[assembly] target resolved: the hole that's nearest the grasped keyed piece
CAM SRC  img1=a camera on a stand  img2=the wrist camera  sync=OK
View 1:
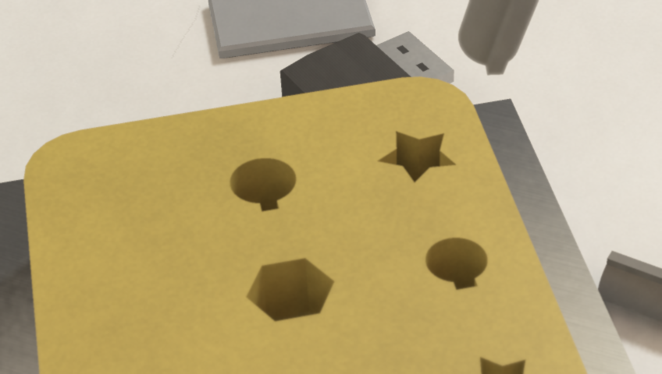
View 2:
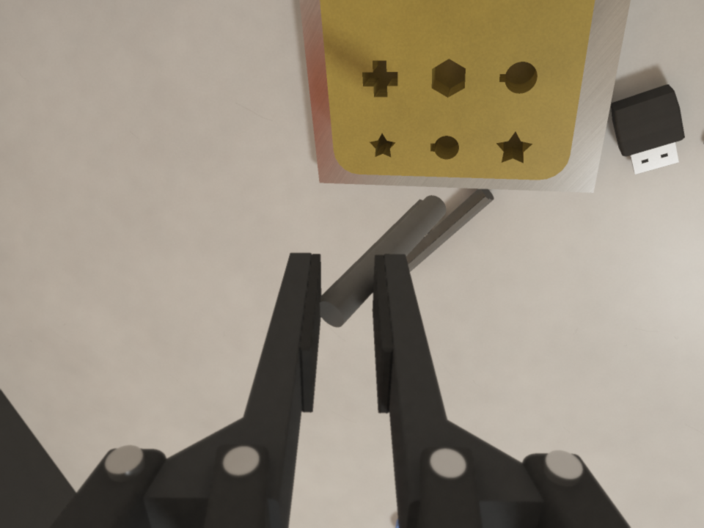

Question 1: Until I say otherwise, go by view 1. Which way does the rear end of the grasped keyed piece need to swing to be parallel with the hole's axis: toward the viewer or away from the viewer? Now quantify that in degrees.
19° away
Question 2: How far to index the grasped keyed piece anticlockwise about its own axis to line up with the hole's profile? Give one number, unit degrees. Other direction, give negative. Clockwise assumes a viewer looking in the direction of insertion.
+4
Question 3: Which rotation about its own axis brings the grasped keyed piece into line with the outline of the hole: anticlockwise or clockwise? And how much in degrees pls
4° anticlockwise
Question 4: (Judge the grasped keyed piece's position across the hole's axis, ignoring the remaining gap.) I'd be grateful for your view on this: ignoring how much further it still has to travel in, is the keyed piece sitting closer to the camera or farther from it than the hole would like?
farther
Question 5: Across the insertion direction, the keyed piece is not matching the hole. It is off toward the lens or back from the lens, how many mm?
Back from the lens, 0.8 mm.
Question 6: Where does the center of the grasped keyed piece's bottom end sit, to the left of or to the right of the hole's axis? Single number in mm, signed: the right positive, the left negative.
+3.3
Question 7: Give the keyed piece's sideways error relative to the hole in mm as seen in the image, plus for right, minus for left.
+3.3 mm
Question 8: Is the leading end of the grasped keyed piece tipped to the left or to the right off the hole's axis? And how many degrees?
10° left
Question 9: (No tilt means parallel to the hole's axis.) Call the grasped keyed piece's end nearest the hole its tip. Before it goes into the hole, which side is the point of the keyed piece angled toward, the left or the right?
It's angled toward the left.
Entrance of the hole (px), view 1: (456, 259)
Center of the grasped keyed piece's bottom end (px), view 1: (488, 39)
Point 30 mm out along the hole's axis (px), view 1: (460, 88)
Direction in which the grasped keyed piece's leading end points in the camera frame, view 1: [-0.11, 0.45, 0.89]
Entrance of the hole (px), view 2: (446, 147)
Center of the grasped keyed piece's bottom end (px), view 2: (434, 206)
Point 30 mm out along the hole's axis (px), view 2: (437, 185)
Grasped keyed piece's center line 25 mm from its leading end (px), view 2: (389, 253)
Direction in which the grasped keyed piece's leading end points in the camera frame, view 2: [0.56, -0.55, 0.63]
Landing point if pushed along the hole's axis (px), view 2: (445, 157)
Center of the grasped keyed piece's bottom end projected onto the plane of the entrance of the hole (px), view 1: (480, 256)
